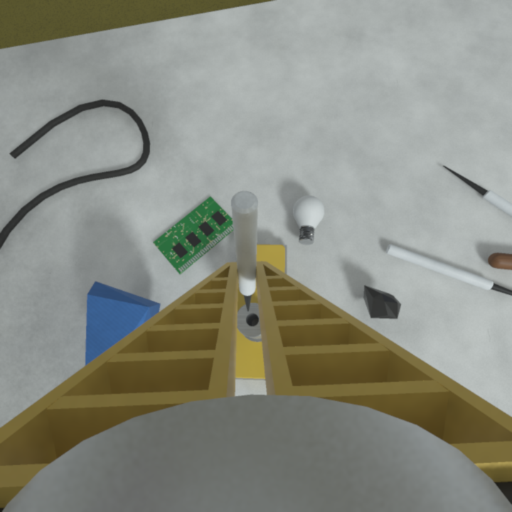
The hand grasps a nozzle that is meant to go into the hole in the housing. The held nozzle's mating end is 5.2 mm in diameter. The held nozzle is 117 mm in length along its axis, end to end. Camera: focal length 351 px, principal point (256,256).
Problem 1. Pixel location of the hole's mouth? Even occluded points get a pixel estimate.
(252,319)
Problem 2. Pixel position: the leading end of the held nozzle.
(248,310)
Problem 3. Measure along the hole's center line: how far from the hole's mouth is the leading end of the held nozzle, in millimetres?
Can't tell exactly from nearly end-on: probably 0 to 15 mm. A side view would settle it.
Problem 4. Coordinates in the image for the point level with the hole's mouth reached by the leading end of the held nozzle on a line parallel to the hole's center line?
(249,312)
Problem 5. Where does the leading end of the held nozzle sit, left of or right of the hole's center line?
Left
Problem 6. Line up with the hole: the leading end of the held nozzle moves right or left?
Right
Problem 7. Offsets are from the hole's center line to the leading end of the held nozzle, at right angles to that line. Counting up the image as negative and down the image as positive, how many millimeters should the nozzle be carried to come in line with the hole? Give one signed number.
+5 mm
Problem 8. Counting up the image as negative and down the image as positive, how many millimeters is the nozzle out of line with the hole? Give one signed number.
-5 mm
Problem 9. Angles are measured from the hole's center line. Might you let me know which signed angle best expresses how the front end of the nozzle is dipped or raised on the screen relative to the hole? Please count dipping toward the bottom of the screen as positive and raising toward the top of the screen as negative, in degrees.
+9.9°
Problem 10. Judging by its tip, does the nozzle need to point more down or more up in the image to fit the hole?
up
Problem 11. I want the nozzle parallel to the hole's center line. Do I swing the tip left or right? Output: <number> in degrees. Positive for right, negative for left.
4.9
